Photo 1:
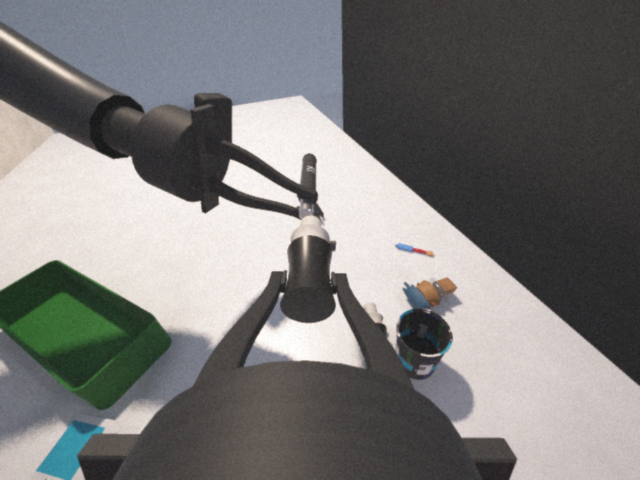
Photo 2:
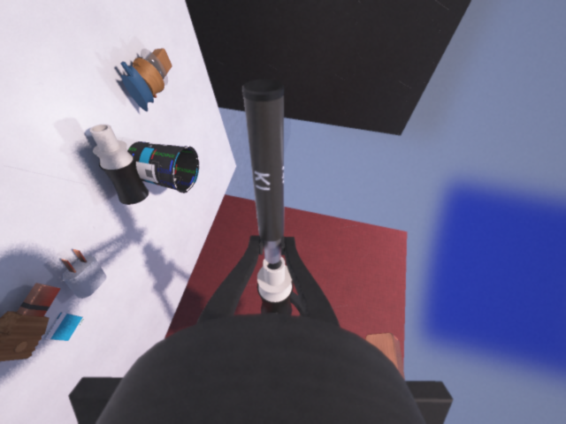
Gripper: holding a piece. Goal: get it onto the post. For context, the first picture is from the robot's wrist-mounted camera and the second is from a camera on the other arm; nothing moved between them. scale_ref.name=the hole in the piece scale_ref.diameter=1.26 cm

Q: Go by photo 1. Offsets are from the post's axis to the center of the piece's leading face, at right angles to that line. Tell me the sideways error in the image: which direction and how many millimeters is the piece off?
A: Right, 4.0 mm

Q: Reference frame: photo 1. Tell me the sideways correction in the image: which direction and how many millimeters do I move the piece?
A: Left, 4.0 mm

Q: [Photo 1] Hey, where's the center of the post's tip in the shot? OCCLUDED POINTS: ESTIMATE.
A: (306, 215)

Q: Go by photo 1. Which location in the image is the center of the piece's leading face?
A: (310, 224)

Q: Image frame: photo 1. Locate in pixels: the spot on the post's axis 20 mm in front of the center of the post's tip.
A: (305, 229)

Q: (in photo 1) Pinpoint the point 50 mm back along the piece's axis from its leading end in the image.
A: (309, 267)

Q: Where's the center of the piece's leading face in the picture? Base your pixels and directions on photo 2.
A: (273, 262)

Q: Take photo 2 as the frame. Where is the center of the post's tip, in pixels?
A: (272, 257)

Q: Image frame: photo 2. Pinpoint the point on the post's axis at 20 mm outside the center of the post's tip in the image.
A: (273, 272)

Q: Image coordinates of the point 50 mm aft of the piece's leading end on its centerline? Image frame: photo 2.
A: (275, 294)

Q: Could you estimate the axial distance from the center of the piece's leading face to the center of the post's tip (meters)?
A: 0.0129 m

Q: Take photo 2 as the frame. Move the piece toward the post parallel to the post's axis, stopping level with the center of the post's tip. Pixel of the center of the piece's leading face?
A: (273, 253)

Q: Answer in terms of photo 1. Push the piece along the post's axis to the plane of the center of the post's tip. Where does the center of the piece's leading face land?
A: (311, 215)
